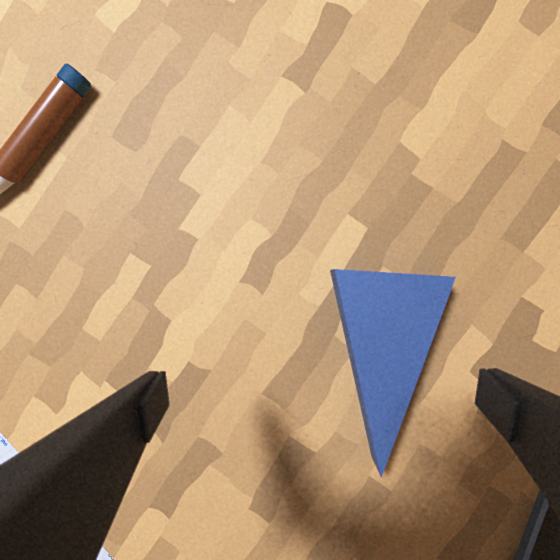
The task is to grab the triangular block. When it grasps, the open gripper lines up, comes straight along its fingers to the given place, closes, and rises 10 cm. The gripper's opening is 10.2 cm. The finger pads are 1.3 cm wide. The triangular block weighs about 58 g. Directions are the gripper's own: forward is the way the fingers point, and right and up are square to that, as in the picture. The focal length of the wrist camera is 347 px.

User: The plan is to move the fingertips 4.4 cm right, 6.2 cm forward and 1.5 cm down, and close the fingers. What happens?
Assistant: It's held firmly, and lifts cleanly.

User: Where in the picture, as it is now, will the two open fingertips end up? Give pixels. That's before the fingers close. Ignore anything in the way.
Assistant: (295, 344) and (496, 342)

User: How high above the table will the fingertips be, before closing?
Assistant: 1.6 cm

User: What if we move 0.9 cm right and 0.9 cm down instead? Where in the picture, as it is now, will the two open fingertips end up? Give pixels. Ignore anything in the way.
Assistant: (196, 409) and (499, 408)

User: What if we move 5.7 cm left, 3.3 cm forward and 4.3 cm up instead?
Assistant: (42, 247) and (298, 243)
